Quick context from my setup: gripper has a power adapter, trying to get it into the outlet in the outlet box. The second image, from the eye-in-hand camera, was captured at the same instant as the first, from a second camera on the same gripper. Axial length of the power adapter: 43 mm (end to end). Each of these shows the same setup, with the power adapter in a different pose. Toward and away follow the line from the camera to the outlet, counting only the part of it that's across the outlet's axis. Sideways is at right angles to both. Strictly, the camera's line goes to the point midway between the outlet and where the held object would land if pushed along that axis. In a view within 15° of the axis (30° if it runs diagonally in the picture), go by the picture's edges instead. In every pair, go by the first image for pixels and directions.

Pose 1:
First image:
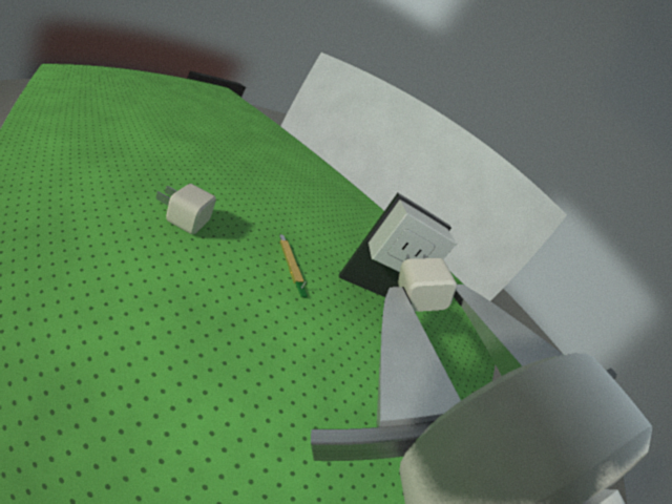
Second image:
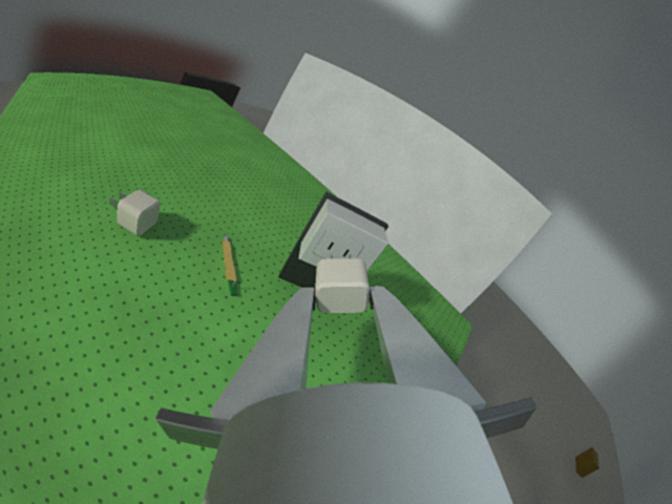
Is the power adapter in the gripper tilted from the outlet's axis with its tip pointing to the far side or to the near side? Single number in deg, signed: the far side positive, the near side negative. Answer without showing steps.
0.0
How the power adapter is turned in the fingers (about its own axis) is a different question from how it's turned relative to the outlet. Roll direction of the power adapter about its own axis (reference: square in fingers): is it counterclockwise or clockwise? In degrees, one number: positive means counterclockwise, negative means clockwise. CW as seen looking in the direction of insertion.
0.0
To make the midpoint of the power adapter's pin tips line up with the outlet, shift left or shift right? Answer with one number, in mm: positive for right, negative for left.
-0.2
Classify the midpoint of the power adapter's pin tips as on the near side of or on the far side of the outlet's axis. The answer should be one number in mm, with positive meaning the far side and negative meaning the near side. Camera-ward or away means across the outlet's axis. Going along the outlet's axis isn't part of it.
+2.6

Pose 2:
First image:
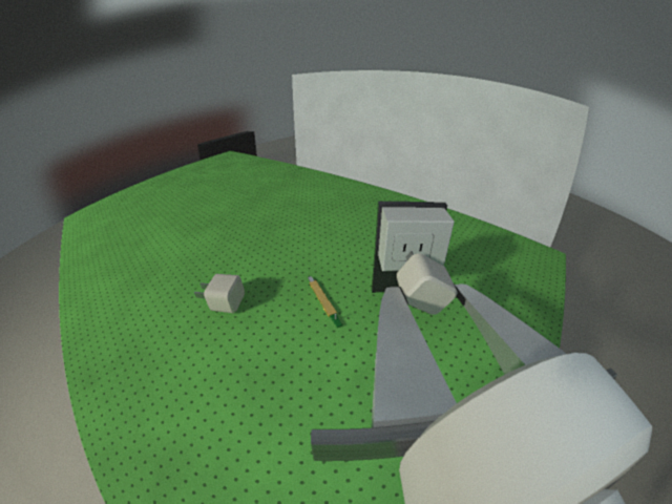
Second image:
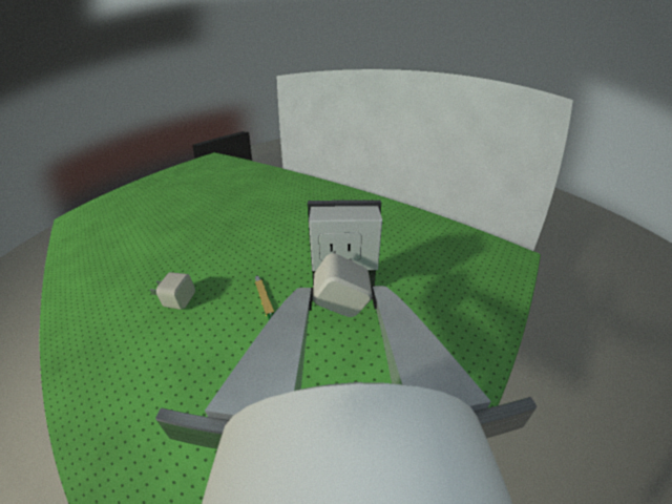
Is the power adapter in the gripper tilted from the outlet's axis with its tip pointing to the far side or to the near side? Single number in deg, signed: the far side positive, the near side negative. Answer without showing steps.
0.0
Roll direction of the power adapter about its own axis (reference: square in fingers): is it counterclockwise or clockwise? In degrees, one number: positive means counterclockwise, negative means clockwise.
-31.0
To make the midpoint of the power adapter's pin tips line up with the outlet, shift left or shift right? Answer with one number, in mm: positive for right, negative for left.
+1.1
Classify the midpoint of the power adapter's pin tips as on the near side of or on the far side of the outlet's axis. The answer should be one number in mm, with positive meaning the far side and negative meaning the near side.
+2.2
